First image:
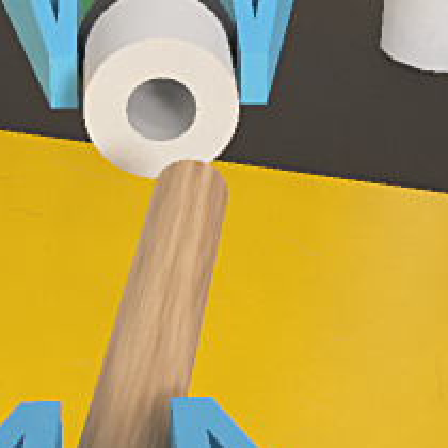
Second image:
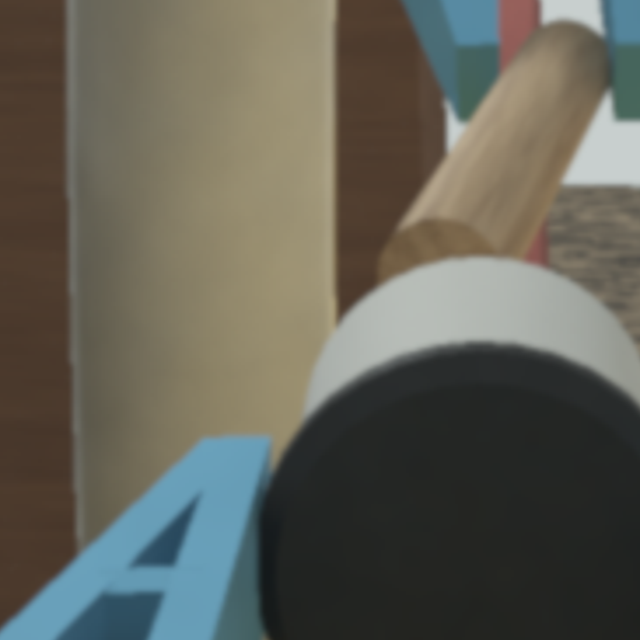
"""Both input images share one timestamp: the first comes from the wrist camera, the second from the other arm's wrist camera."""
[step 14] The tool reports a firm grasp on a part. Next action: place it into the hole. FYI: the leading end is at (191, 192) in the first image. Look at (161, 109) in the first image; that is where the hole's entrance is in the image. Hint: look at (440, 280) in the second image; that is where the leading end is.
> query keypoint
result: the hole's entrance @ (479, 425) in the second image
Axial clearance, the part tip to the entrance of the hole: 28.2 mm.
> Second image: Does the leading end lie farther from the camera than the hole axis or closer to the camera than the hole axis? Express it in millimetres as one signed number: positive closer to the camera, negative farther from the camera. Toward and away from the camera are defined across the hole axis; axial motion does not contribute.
1
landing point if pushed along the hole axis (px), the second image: (434, 411)
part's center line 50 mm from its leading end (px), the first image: (136, 411)
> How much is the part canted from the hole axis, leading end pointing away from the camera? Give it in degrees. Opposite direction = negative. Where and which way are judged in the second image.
0.6
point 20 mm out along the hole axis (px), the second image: (479, 327)
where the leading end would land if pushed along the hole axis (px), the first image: (181, 103)
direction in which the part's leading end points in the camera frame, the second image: [-0.14, 0.16, -0.98]
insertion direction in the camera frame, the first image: [-0.05, -0.43, 0.90]
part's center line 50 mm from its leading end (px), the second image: (536, 116)
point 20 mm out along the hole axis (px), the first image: (166, 171)
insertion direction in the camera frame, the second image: [0.03, 0.16, -0.99]
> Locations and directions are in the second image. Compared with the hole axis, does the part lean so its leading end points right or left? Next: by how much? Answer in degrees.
left, 9.5°
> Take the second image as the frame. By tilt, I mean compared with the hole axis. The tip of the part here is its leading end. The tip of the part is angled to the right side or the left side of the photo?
It is angled to the left side.
